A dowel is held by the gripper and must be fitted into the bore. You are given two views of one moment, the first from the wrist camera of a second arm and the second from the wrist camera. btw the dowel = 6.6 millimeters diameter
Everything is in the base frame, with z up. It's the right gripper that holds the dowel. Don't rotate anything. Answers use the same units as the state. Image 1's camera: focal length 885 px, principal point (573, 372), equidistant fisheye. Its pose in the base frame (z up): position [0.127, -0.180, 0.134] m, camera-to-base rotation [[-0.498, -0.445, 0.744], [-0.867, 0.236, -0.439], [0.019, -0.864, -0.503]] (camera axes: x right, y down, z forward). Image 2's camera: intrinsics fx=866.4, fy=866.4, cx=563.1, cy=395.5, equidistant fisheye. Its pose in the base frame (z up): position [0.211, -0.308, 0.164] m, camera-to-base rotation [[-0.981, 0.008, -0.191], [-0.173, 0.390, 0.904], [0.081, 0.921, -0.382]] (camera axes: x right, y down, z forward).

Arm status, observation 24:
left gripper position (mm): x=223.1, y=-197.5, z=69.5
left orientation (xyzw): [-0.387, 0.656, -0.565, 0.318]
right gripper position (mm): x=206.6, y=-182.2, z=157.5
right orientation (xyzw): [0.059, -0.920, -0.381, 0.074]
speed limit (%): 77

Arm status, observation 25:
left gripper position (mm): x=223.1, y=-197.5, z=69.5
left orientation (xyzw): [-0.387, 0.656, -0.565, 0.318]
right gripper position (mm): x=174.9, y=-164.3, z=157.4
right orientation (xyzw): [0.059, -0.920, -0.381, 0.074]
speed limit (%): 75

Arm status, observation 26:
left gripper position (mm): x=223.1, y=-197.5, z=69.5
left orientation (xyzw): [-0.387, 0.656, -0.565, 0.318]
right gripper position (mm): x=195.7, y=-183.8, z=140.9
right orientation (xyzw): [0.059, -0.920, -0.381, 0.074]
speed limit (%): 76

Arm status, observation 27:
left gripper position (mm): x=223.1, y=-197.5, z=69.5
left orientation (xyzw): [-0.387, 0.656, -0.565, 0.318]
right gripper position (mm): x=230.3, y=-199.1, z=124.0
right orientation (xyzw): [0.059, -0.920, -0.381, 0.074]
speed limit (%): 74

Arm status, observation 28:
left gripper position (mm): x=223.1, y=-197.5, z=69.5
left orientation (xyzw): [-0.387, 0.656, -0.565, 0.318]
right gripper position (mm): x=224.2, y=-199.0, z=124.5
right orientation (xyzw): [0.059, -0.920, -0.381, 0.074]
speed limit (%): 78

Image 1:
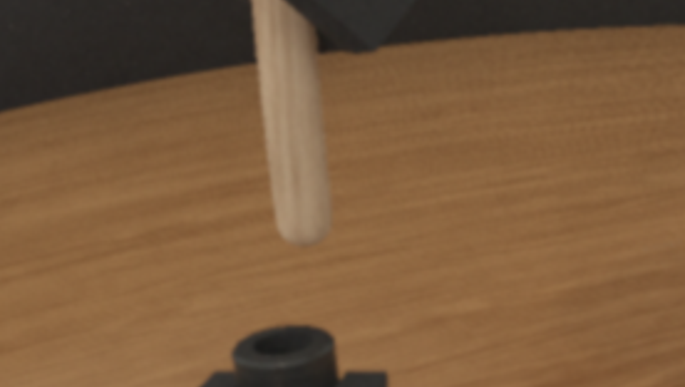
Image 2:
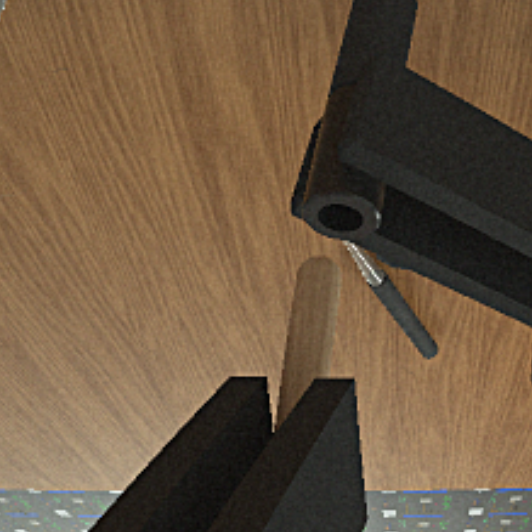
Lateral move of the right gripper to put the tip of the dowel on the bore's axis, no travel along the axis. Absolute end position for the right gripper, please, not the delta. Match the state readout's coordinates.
x=223.3, y=-194.4, z=124.7

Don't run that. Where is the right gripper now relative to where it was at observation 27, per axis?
x=-6.1, y=0.1, z=0.5
